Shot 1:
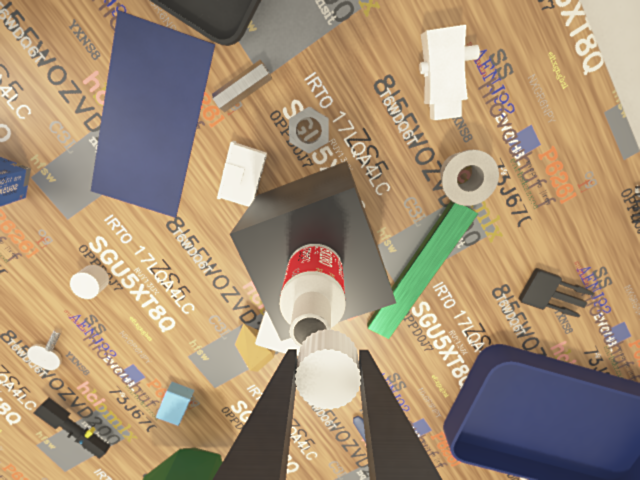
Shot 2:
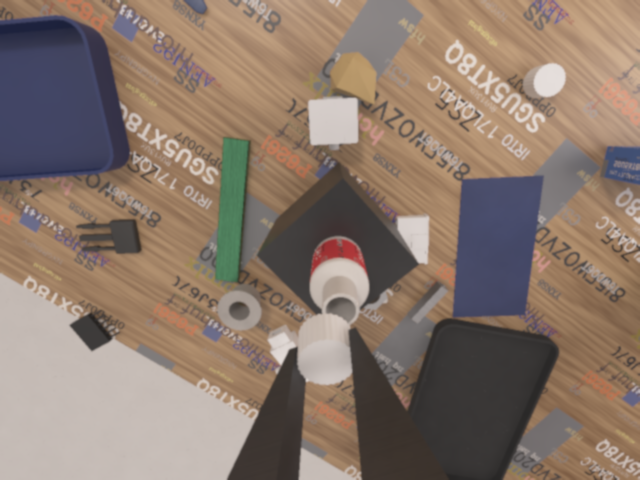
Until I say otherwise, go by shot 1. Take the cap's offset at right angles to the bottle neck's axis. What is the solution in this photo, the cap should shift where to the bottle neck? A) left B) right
A
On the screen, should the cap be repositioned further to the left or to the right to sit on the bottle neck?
It should be repositioned further to the left.
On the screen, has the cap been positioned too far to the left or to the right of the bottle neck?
It has been positioned too far to the right.
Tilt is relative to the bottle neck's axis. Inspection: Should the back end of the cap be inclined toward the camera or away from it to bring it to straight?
The back end should be inclined 8° away from the camera.
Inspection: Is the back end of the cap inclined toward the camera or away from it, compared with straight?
The back end is inclined 8° toward the camera.
